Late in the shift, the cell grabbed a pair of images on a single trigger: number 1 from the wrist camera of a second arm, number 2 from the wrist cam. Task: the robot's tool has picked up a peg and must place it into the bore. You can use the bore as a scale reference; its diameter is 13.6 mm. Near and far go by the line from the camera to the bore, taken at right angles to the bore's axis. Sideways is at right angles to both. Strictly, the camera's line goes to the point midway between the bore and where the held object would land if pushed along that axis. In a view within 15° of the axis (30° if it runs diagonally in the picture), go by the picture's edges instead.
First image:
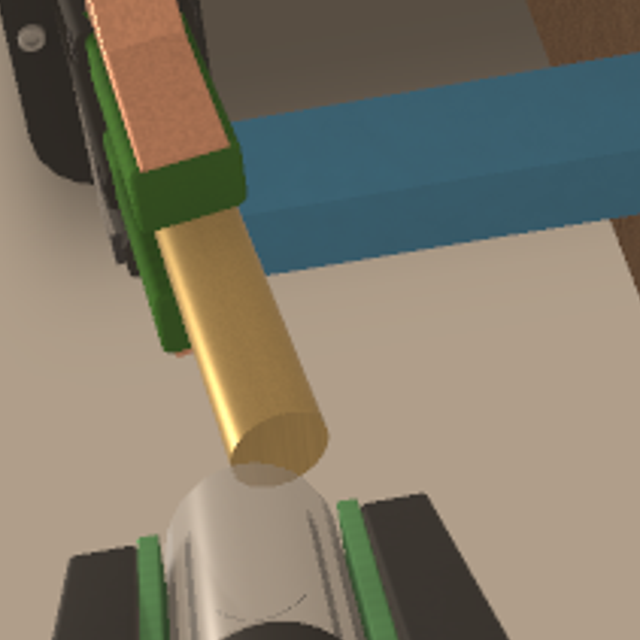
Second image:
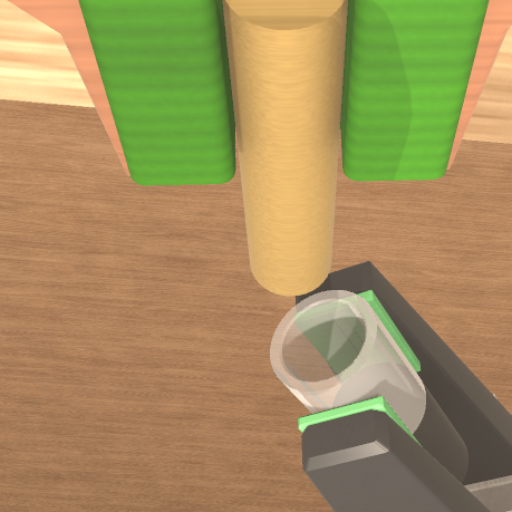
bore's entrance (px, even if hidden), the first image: (252, 549)
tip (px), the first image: (280, 450)
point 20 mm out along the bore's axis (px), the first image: (235, 439)
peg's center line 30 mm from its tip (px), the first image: (205, 246)
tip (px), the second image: (290, 259)
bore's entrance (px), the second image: (322, 339)
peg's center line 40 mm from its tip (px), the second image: (286, 49)
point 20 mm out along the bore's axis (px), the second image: (260, 263)
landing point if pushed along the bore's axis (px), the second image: (329, 311)
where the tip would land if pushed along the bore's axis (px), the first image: (296, 526)
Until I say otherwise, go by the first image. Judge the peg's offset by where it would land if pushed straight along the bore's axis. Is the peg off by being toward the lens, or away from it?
Toward the lens, 1.4 mm.
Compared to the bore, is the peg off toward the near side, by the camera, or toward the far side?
Toward the near side, 1.4 mm.
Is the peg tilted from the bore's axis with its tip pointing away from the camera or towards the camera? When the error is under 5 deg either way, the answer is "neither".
away
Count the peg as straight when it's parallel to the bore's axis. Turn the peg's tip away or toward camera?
toward
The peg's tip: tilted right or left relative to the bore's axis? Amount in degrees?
right, 8 deg
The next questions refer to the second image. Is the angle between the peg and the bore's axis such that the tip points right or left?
left
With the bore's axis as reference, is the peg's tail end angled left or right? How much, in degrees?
right, 17 deg
